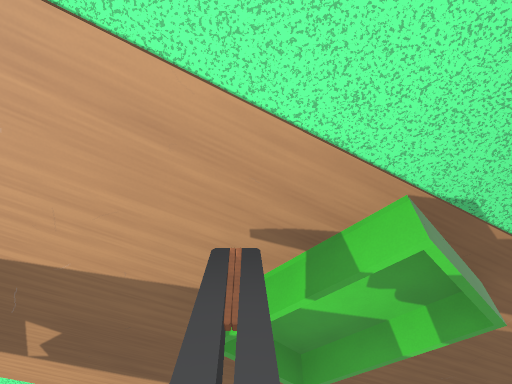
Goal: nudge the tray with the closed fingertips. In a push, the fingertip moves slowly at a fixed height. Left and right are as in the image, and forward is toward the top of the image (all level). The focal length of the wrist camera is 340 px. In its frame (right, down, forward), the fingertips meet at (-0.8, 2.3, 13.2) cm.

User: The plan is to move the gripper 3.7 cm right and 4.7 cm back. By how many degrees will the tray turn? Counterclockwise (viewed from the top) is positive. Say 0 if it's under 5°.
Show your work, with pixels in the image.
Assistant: The push goes from (236, 251) to (316, 316).
In the image, it goes mostly right.
The center of mass is at (342, 306). Projected to the push's height, it's at (344, 316).
The push's line passes below the center of mass.
Pushing right, below the center of mass, turns it counterclockwise.
Answer: 7

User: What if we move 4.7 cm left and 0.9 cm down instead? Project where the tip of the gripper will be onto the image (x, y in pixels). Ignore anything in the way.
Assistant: (122, 234)
